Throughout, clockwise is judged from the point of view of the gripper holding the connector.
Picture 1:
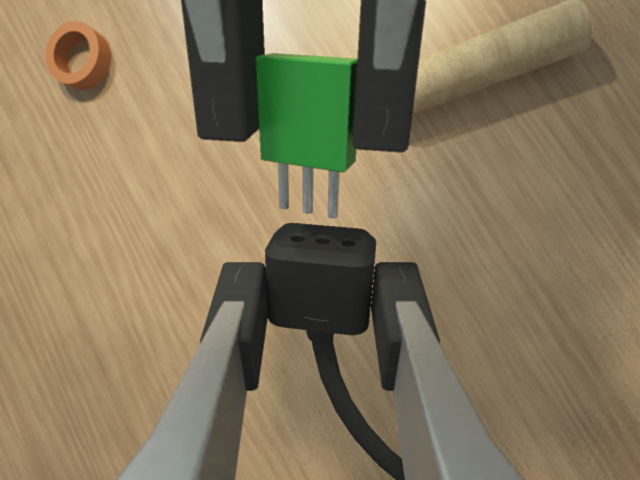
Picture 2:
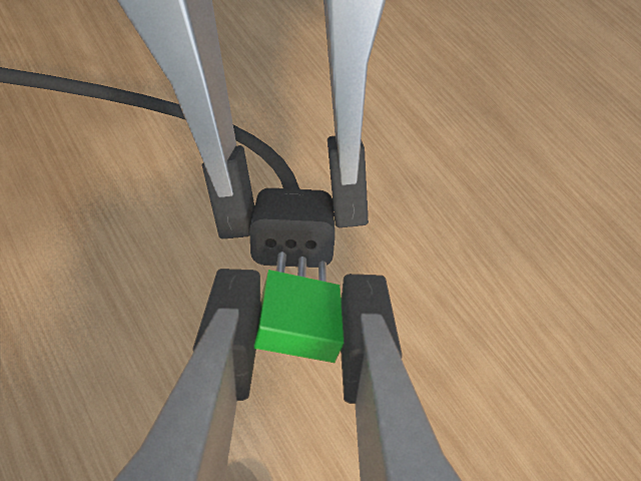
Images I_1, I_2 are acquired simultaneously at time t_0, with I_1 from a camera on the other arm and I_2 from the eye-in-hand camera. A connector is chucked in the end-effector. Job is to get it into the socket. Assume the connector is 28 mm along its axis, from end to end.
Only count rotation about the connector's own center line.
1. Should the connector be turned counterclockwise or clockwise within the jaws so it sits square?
Counterclockwise
